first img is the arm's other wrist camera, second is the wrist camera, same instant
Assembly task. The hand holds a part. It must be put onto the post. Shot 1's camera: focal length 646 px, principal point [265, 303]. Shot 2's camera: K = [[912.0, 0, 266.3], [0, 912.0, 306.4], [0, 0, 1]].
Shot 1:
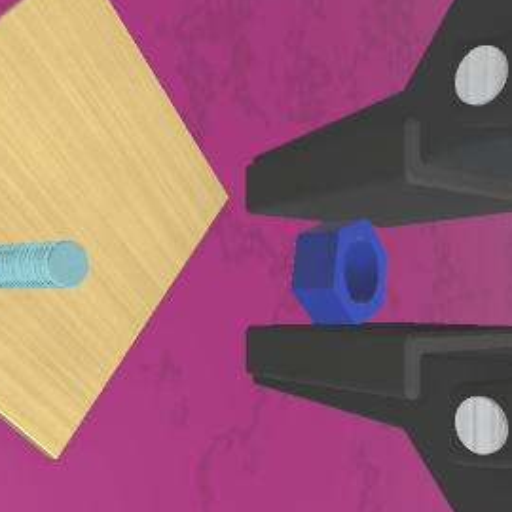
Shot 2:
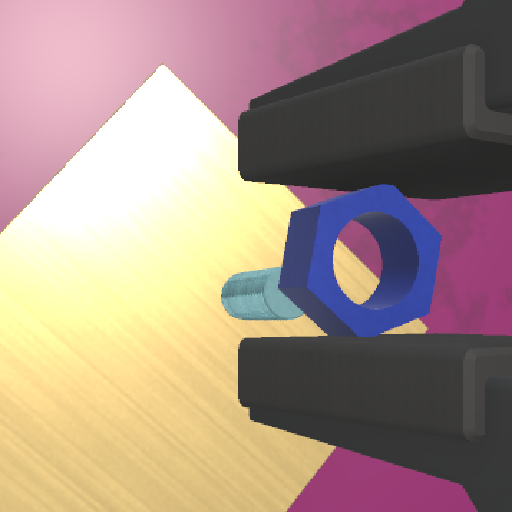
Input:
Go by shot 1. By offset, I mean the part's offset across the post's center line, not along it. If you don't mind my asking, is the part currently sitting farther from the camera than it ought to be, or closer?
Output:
farther
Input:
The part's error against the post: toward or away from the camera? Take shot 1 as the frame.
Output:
Away
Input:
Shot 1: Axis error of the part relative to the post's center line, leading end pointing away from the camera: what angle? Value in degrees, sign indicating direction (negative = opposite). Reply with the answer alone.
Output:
+3
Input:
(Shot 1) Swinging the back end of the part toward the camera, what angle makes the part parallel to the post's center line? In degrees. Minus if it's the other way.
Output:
-3
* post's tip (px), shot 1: [70, 264]
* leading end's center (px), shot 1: [319, 272]
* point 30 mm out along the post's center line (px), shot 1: [210, 259]
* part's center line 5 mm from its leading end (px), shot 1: [350, 271]
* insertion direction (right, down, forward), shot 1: [-0.81, -0.01, 0.59]
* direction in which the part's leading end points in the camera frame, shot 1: [-0.78, 0.00, 0.63]
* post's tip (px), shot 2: [289, 292]
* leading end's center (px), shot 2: [342, 263]
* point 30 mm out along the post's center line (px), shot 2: [384, 285]
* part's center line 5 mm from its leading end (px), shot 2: [367, 261]
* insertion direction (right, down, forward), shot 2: [-0.34, 0.01, 0.94]
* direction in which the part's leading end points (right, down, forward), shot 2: [-0.38, 0.00, 0.92]
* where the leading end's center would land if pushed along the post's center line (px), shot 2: [220, 280]
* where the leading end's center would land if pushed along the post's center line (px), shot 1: [118, 276]
